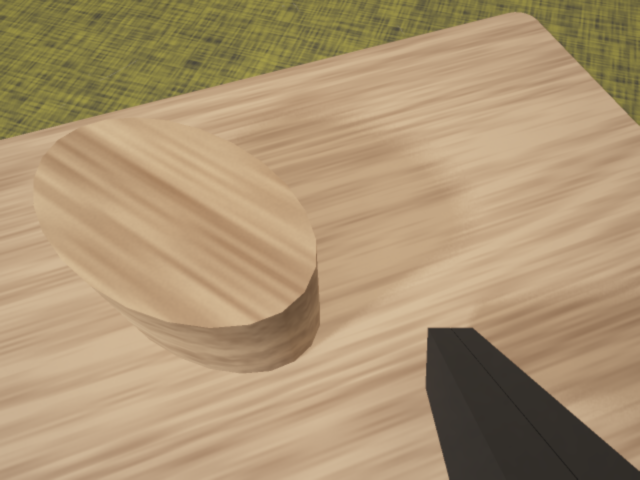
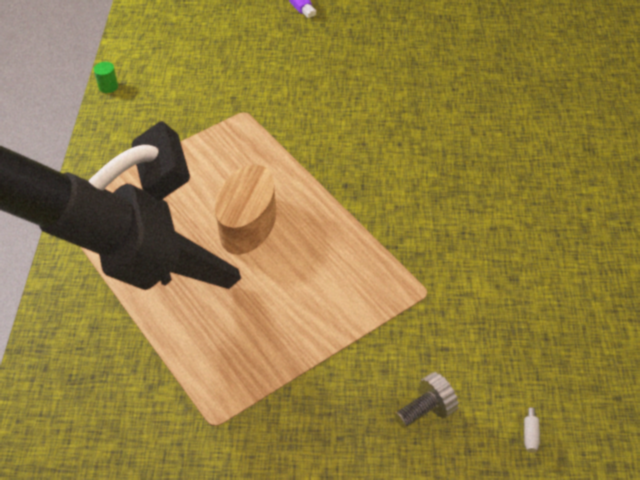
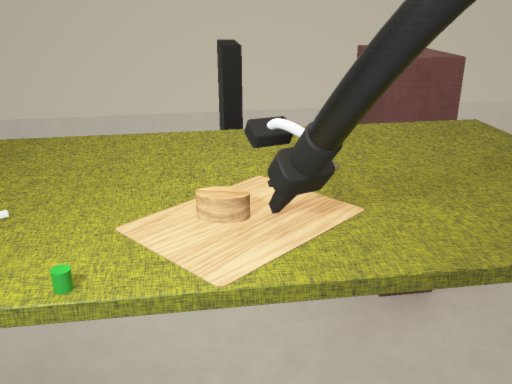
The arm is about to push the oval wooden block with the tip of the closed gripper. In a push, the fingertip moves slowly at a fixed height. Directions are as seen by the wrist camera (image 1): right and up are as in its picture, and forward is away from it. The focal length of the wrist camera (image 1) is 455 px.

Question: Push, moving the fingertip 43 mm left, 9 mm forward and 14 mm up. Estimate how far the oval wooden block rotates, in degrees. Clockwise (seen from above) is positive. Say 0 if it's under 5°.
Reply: 0

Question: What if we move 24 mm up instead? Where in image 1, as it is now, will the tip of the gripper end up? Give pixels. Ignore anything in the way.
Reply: (447, 273)

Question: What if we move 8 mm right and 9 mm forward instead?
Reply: (466, 348)

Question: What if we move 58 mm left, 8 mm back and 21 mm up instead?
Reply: (239, 284)

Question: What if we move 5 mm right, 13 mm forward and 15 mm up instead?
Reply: (453, 298)

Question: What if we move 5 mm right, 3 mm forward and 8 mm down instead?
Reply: (459, 378)

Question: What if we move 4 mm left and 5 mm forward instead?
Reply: (429, 351)
